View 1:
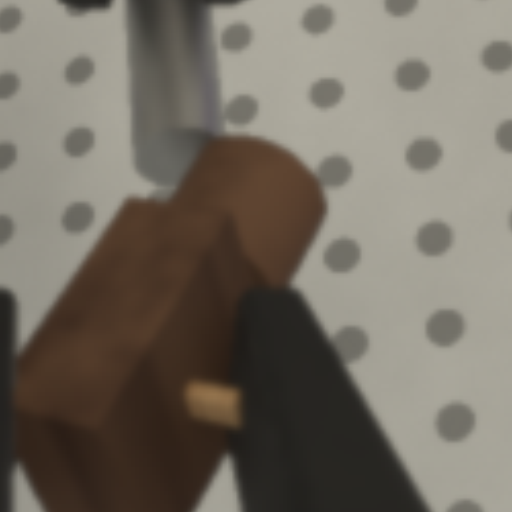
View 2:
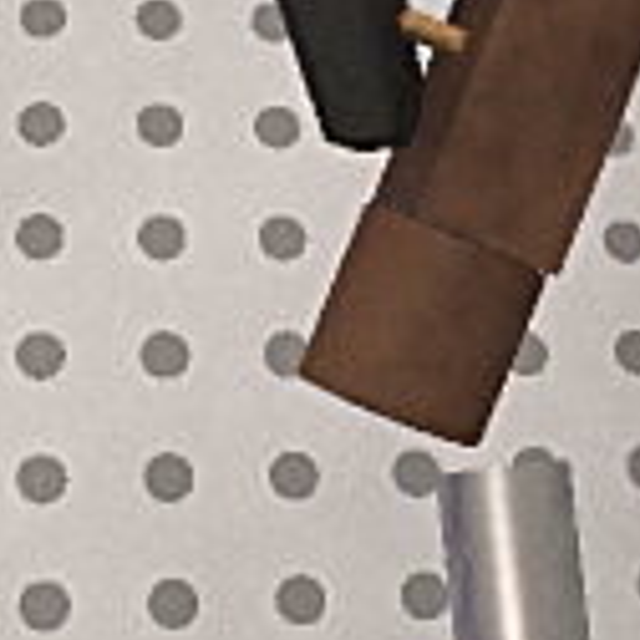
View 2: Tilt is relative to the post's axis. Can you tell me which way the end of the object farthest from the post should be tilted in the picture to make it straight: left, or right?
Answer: Left

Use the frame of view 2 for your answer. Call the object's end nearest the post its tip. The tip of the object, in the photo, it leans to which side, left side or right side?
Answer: left

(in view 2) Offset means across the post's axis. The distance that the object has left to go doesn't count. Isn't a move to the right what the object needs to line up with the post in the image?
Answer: Yes

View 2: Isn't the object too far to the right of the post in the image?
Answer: No

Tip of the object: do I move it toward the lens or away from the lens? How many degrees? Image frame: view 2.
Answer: Toward the lens, 7°
